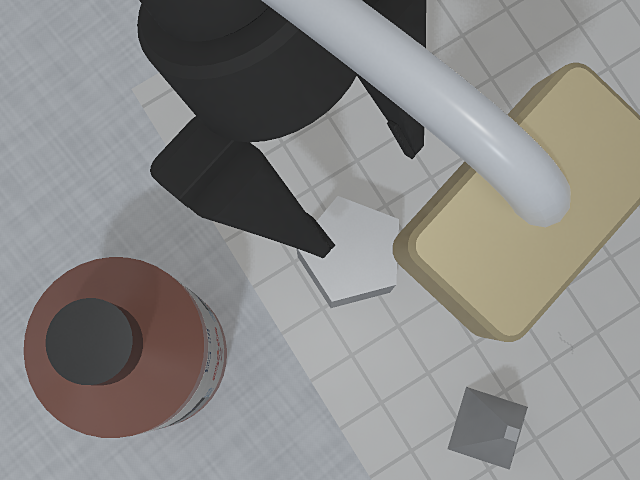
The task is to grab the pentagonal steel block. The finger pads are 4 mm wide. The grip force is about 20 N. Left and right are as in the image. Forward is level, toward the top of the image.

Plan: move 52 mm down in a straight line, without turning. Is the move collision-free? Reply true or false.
false
